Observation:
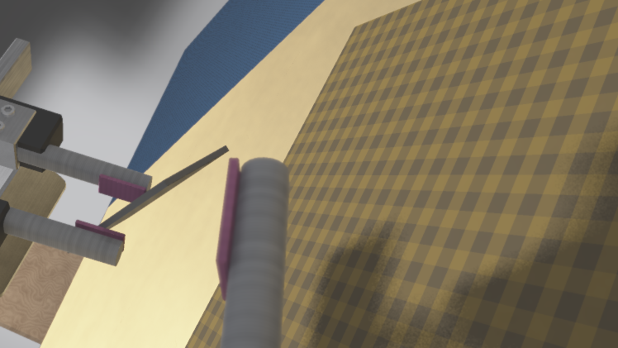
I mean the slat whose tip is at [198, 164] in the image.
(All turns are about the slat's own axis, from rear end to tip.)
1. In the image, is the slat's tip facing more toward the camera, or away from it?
Toward
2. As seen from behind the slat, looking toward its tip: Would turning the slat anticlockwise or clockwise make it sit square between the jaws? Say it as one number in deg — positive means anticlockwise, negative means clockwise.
-30.6
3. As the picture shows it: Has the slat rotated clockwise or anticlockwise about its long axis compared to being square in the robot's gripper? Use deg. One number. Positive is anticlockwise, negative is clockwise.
-30.6
